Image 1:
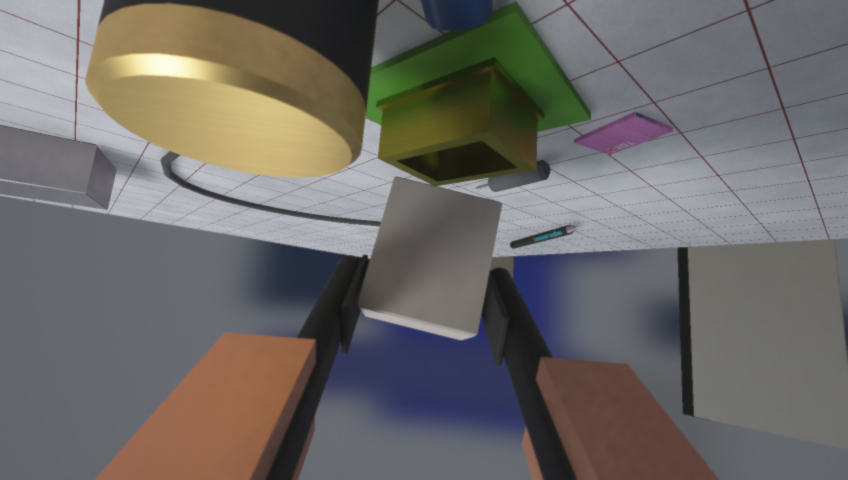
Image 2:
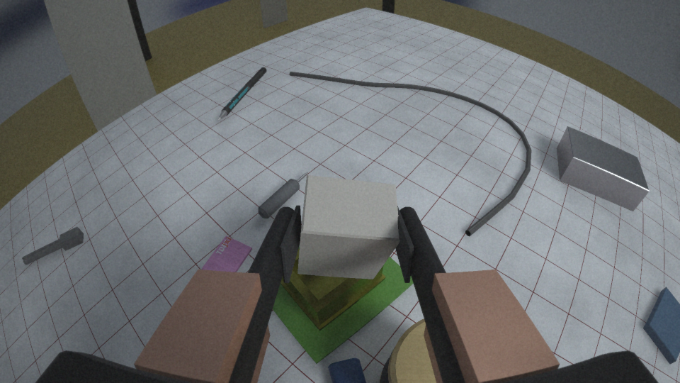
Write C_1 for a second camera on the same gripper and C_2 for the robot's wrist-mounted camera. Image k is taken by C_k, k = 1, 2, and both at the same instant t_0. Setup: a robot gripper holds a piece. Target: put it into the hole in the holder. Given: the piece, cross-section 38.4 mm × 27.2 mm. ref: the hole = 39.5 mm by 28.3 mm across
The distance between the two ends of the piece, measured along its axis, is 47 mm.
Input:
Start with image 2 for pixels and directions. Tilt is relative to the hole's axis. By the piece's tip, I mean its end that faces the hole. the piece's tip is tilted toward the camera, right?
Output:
no
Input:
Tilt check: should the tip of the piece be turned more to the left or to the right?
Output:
right
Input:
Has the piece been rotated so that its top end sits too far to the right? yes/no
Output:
yes
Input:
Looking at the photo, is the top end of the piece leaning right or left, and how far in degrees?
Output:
Right, 9°
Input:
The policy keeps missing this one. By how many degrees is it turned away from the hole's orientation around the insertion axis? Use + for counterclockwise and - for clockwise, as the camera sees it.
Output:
-41°
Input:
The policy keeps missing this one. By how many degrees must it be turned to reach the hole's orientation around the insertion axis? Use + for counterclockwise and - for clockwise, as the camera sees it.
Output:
41°
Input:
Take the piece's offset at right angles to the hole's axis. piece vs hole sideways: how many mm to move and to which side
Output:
3.7 mm, left
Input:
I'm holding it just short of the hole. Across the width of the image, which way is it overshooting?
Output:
To the right.
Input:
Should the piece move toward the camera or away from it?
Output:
away
